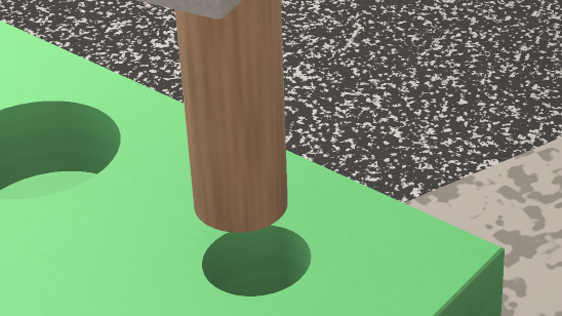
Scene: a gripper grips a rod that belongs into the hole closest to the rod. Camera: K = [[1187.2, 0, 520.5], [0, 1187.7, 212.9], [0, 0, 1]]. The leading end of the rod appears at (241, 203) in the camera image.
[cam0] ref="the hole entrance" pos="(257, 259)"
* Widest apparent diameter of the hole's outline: 109 px
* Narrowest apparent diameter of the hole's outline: 70 px
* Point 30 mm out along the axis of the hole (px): (230, 43)
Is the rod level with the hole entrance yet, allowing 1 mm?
No
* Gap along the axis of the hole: 5 mm
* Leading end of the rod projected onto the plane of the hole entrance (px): (245, 237)
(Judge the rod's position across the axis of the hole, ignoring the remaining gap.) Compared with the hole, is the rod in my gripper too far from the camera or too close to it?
It's too far from the camera.
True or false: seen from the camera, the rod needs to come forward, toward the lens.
True
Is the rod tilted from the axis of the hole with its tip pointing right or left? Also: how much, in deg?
Left, 3°
